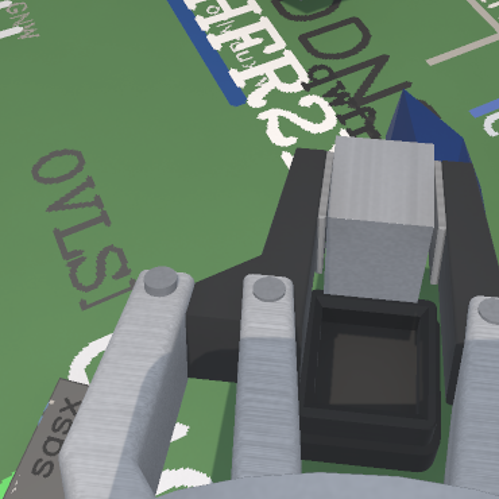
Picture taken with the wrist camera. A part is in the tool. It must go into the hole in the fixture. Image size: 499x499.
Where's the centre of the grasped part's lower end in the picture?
(372, 257)

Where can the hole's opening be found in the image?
(369, 354)

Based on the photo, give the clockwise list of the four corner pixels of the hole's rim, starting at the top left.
(322, 303), (421, 313), (419, 410), (312, 399)

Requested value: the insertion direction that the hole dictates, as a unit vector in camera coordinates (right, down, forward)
[-0.01, 0.68, 0.74]

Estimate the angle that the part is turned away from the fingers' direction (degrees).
72

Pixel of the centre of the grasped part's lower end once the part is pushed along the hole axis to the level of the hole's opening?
(361, 345)

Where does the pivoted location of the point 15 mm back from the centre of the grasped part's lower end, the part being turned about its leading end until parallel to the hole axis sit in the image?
(378, 214)

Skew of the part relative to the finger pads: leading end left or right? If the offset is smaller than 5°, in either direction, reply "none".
none

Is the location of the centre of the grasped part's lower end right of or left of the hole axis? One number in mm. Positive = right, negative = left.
-2.0

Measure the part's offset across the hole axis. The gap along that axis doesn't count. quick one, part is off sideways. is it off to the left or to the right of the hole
to the left

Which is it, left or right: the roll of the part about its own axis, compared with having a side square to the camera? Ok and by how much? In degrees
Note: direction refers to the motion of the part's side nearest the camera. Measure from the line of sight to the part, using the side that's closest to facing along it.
3° right

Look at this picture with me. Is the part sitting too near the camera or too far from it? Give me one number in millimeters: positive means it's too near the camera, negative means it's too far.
-2.0 mm

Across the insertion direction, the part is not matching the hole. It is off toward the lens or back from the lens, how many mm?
Back from the lens, 2.0 mm.

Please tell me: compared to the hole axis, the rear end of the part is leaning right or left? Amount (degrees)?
0°
